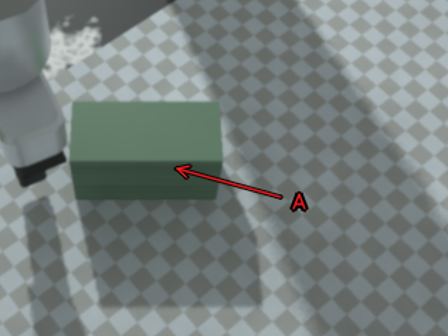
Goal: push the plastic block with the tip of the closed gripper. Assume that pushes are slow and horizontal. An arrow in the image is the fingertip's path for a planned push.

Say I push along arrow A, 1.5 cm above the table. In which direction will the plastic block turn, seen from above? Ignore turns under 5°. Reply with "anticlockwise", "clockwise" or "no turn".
no turn
